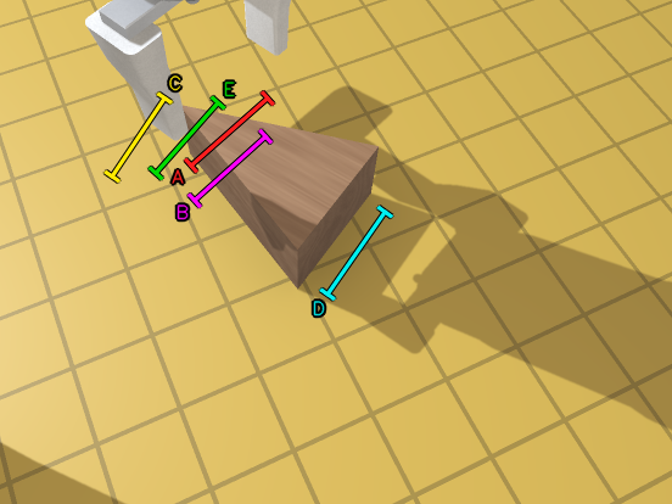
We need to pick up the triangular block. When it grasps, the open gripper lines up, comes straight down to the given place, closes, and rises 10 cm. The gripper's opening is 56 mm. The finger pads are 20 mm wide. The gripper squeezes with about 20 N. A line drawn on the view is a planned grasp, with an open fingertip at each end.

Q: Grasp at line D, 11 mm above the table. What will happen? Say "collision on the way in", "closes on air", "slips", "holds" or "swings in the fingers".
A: closes on air
